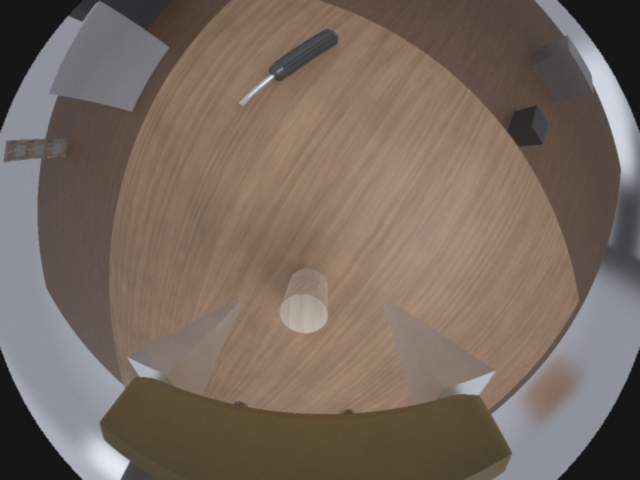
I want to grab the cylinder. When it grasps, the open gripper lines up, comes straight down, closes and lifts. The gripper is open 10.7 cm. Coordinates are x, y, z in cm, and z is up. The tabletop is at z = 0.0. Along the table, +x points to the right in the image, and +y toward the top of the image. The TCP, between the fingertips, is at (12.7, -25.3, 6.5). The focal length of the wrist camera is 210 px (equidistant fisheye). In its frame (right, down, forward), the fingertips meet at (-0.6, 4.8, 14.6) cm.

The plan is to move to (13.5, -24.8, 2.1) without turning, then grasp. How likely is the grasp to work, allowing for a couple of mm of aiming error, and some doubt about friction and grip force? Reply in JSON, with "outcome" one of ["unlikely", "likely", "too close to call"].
{"outcome": "unlikely"}

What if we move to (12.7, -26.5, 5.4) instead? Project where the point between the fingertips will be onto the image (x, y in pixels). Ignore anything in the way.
(312, 311)

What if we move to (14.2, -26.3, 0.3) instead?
(330, 282)
